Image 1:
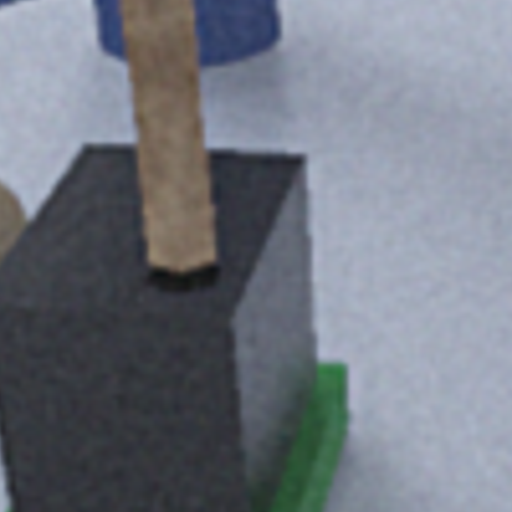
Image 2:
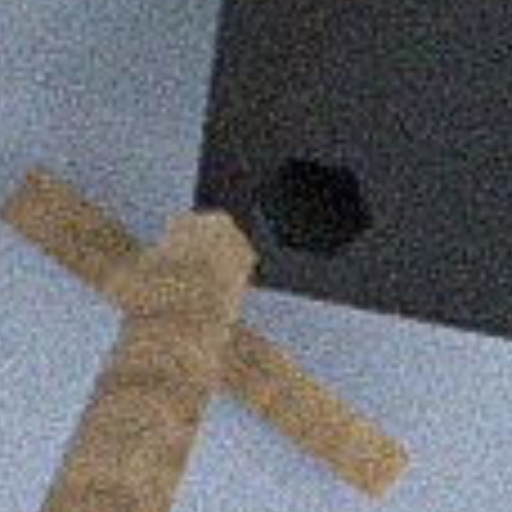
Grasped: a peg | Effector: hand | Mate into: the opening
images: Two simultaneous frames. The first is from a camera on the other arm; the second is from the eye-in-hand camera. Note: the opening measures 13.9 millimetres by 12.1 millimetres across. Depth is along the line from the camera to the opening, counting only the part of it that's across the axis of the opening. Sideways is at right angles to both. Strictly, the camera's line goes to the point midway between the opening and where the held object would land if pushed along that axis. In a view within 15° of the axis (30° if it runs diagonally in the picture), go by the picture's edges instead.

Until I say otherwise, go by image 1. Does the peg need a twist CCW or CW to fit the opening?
It needs a 14° twist CW.

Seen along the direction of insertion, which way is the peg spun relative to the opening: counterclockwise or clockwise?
It's spun counterclockwise.

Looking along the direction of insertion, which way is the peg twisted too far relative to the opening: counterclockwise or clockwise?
counterclockwise

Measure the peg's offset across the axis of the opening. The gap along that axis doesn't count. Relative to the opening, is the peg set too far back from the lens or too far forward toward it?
Too far forward toward the lens, 11.3 mm.

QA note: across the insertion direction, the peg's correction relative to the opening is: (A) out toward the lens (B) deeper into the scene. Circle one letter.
B
